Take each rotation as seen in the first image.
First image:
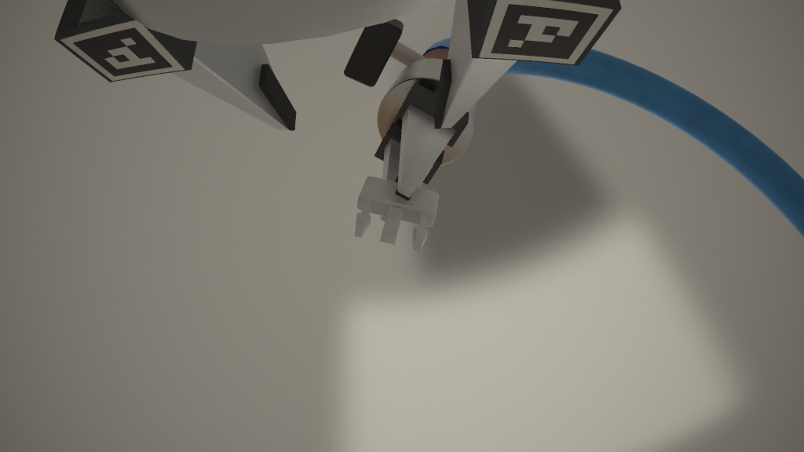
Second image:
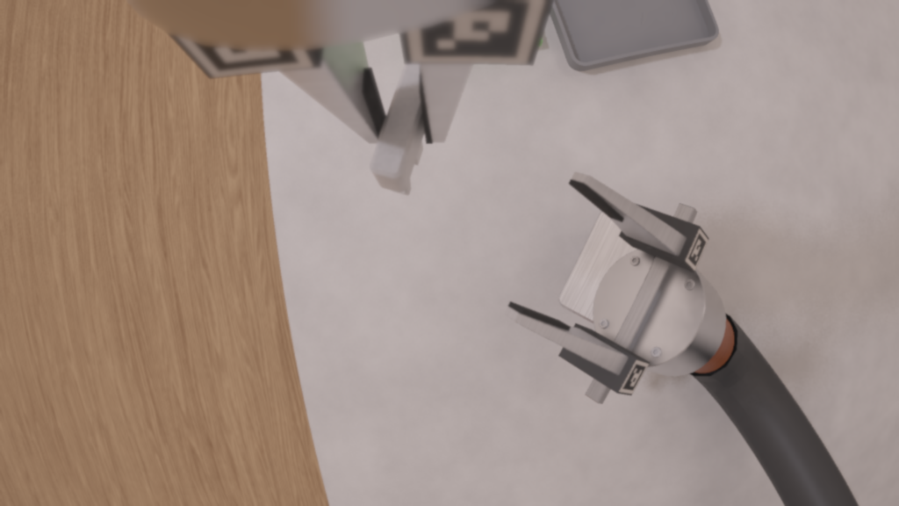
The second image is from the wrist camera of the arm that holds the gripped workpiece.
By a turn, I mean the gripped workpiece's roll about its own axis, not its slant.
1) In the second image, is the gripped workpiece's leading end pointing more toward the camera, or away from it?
away

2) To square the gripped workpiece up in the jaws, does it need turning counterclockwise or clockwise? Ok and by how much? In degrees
clockwise, 16 degrees
